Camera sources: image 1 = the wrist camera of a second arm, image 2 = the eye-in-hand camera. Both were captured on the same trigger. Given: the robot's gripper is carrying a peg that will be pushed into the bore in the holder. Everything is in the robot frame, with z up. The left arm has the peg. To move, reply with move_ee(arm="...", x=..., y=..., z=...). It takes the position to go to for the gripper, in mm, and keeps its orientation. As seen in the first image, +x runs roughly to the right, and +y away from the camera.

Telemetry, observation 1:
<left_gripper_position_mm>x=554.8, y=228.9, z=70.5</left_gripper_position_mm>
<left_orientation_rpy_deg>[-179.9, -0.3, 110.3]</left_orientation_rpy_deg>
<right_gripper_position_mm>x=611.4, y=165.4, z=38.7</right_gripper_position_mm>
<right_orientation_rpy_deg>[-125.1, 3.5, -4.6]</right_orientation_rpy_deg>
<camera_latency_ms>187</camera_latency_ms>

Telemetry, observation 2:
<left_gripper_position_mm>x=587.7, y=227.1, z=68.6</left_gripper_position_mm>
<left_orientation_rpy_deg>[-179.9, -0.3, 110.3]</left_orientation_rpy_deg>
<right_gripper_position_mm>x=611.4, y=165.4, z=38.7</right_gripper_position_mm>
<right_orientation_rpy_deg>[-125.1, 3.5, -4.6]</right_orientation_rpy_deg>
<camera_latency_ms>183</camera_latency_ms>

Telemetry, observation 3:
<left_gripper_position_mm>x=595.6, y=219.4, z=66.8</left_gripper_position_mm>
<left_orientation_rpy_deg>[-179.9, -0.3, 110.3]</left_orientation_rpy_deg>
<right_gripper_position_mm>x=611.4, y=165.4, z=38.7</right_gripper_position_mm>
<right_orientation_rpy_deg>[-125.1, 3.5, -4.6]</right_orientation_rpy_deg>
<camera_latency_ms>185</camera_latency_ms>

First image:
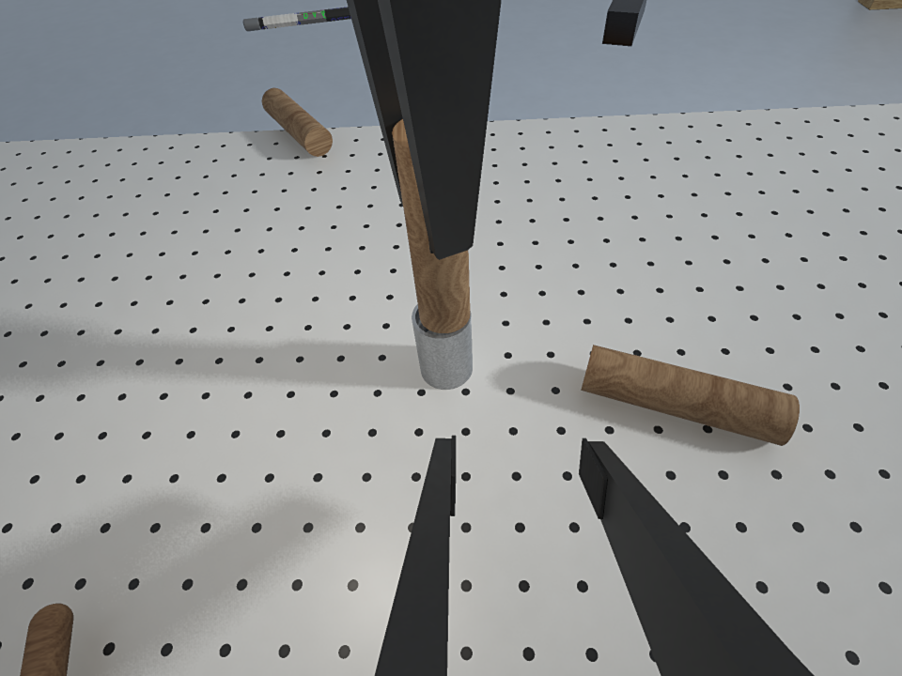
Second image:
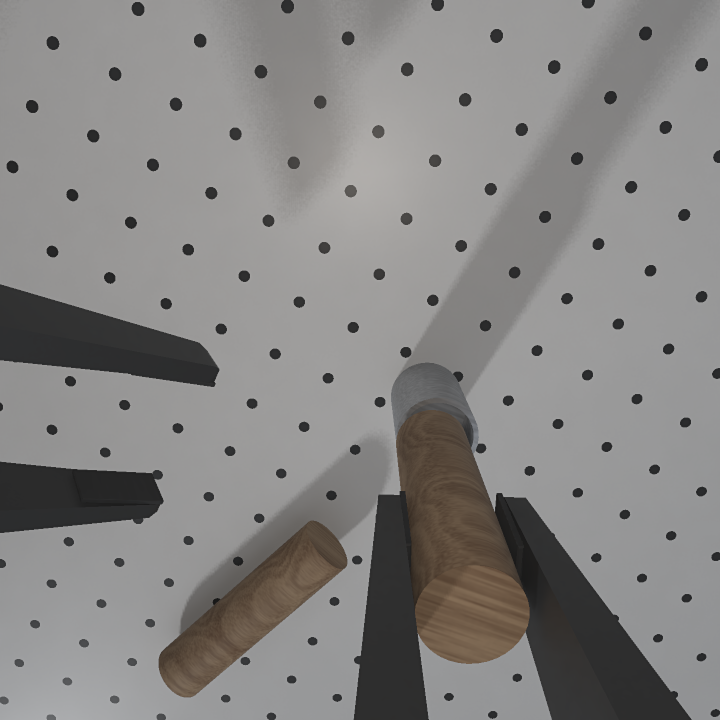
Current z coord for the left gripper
66.8 mm
